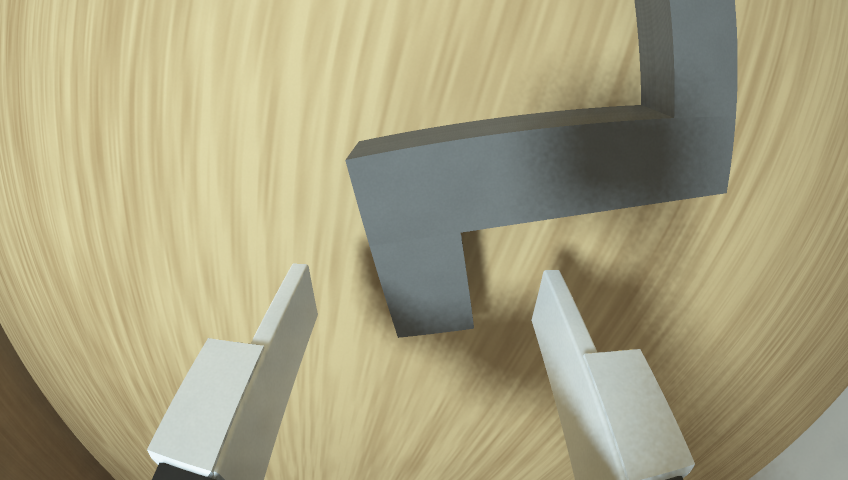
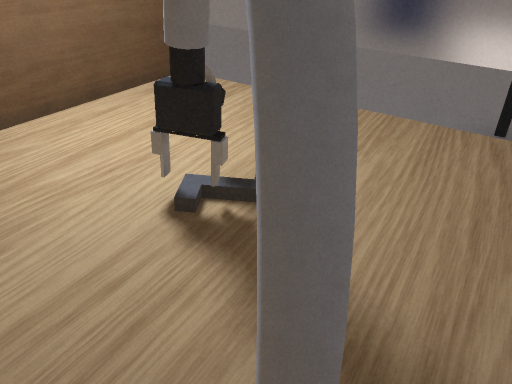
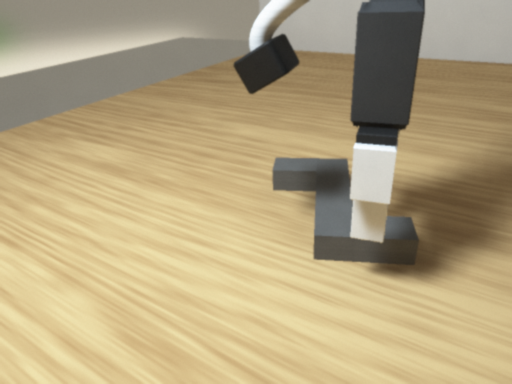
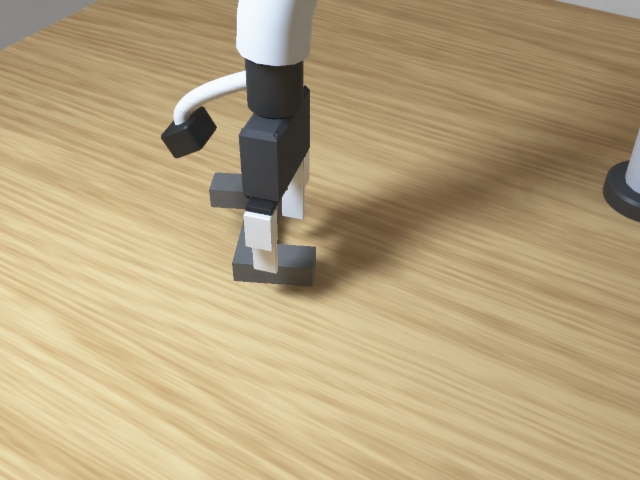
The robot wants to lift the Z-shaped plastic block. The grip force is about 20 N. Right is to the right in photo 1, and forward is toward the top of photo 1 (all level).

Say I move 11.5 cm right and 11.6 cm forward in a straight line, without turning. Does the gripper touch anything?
No.
